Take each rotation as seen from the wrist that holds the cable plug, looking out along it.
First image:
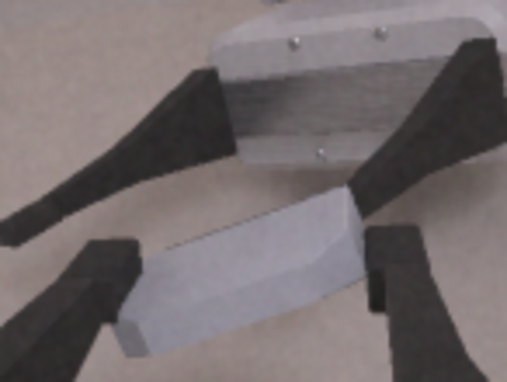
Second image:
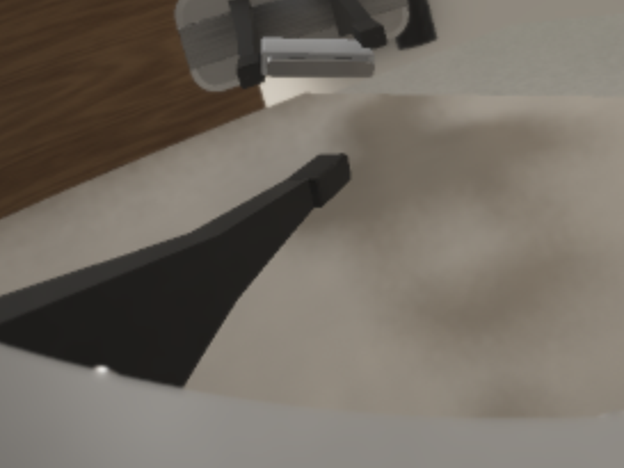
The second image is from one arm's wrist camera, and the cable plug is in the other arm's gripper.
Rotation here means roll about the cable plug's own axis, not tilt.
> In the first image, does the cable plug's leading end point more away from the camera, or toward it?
away
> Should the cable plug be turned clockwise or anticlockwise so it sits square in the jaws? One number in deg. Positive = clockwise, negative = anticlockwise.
+17
